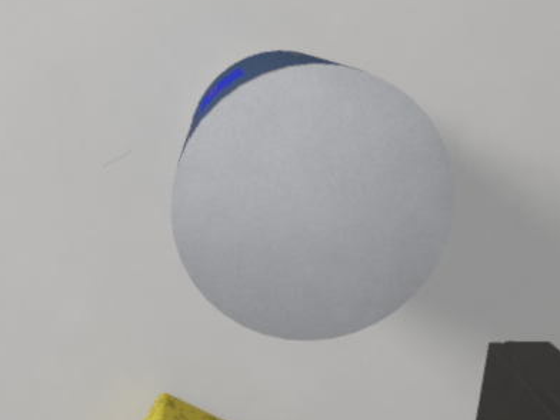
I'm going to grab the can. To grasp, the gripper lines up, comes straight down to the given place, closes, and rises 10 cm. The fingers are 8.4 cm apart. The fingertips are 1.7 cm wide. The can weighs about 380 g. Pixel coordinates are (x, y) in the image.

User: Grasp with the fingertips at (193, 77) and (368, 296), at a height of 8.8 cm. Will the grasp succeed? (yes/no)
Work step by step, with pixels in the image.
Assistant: Way in: clear.
The fingers overlap it by 2.2 cm from their tips.
Width at the pads: 7.3 cm
Once gripped, the pads press on it head-on.
Weight: about 380 g
Center of mass: (291, 170), 0.4 cm horizontally from the middle of where it's gripped
The pads can hold that.
Answer: yes
